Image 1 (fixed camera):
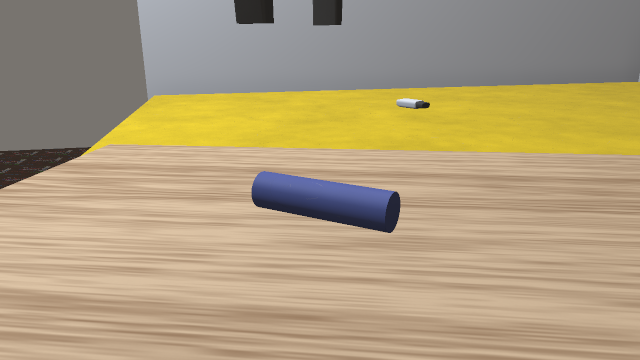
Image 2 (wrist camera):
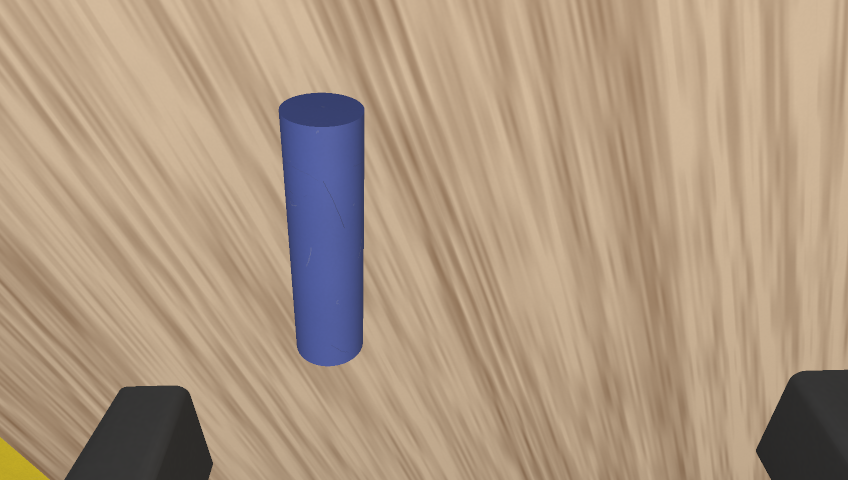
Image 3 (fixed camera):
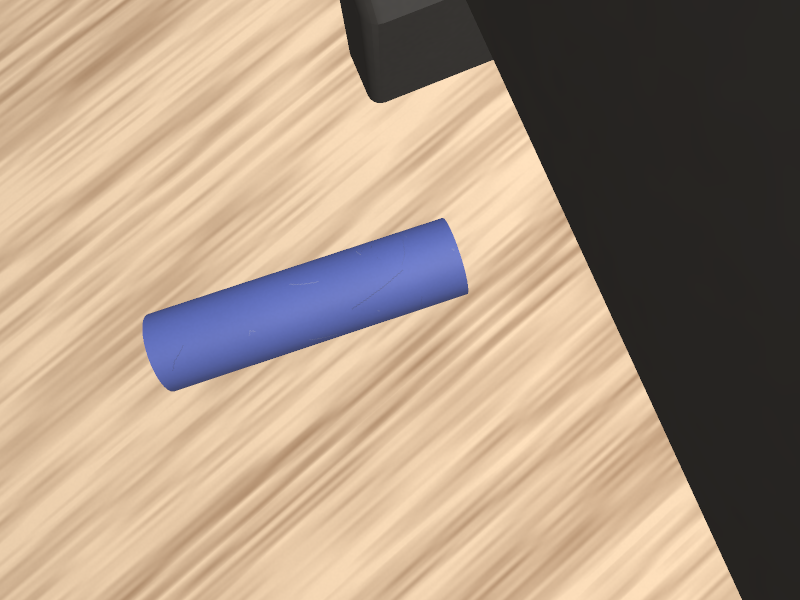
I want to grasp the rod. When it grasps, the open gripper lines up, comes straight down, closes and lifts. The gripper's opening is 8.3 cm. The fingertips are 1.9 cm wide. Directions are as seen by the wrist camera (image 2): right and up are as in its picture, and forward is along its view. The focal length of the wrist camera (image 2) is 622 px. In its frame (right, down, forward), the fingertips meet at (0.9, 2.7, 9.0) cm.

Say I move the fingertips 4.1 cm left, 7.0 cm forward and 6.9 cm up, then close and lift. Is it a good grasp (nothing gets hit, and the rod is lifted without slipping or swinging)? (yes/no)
no
